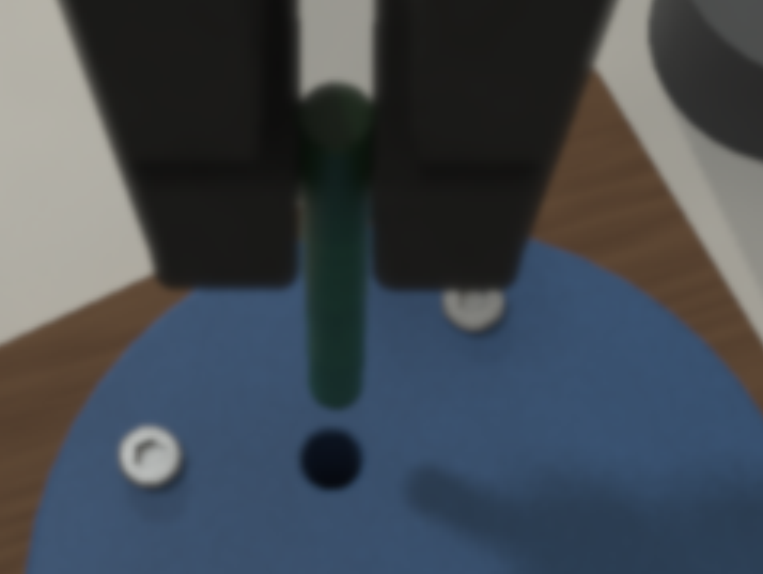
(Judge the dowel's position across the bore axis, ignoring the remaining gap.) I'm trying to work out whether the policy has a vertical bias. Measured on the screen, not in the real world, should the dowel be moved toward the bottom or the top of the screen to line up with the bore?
Bottom
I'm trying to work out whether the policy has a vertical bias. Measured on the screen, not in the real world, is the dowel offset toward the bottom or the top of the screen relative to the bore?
Top
